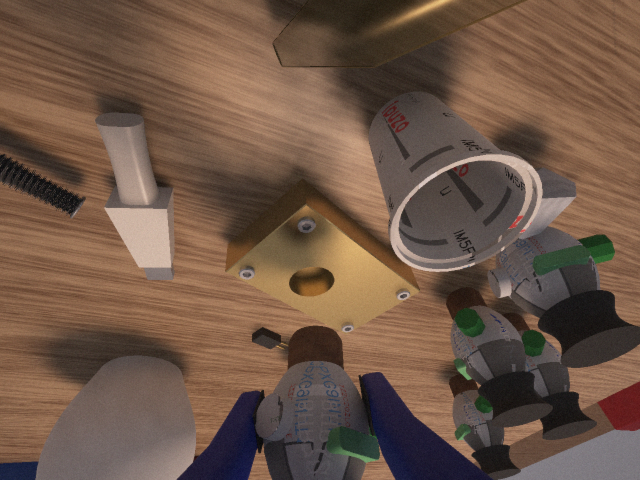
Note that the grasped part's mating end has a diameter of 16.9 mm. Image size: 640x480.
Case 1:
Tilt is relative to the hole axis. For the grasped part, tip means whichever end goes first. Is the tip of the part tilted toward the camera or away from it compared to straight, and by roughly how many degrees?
Toward the camera, 2.7°

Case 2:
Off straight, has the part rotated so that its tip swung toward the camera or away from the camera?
Toward the camera

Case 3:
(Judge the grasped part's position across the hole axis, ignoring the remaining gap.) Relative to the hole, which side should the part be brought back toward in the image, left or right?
Right

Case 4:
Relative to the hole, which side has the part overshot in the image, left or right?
Left

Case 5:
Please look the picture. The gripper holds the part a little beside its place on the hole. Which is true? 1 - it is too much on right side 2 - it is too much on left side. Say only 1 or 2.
2

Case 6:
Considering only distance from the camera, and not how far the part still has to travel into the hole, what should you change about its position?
Move it farther from the camera

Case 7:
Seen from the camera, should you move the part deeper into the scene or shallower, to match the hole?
Deeper

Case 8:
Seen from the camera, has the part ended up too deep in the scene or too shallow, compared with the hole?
Too shallow

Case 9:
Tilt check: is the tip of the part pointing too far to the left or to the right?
right

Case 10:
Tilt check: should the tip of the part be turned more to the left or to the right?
left

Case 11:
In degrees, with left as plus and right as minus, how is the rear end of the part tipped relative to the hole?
+6.1°
